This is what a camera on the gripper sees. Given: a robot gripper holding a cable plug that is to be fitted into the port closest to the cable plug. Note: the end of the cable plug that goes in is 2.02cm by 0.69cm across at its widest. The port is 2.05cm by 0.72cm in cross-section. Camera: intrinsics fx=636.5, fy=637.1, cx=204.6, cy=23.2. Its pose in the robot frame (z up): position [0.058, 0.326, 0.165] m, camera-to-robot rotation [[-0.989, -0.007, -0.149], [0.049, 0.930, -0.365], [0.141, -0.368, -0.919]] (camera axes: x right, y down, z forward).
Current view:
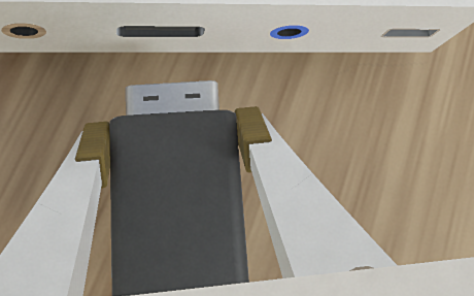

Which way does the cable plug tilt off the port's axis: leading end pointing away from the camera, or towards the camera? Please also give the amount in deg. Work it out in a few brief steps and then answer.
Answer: If it were straight, the cable plug would be seen about 74° from end-on
It's seen about 76° from end-on
Its rear end leans 76 - 74 = 2° away from the camera, so its leading end points towards the camera
Answer: 2 degrees towards
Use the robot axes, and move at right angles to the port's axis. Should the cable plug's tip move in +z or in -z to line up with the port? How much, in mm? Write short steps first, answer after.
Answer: Move right ≈ -2.1 mm, along [-1.00, 0.00, 0.09]
Move away from the camera ≈ 3.1 mm, along [-0.09, 0.00, -1.00]
z: -2.1 × 0.09 + 3.1 × -1.0 = -3.3 mm
Answer: 3.3 mm -z
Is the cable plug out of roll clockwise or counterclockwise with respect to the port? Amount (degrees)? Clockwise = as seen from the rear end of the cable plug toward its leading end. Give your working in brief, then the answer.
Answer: Across its leading end, its midline runs from (125, 88) to (217, 83)
Matched to the port, that would run from (125, 87) to (216, 85)
So it's rolled about 7° counterclockwise
Answer: 7 degrees counterclockwise
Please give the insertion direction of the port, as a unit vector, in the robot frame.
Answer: [0.00, -1.00, 0.00]
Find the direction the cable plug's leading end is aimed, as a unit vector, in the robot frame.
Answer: [0.02, -1.00, 0.04]
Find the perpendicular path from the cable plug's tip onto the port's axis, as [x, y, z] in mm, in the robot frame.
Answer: [1.8, 0.0, -3.3]
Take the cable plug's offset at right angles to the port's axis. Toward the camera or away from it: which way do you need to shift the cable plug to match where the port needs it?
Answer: Away
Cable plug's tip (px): (171, 86)
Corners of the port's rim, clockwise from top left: (116, 25), (206, 26), (202, 37), (116, 37)
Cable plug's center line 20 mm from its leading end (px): (176, 179)
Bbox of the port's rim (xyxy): [116, 25, 206, 37]
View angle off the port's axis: 69 degrees
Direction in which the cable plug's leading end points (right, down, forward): [-0.06, -0.94, 0.33]
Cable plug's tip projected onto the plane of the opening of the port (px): (169, 26)
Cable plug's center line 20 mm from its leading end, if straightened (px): (174, 179)
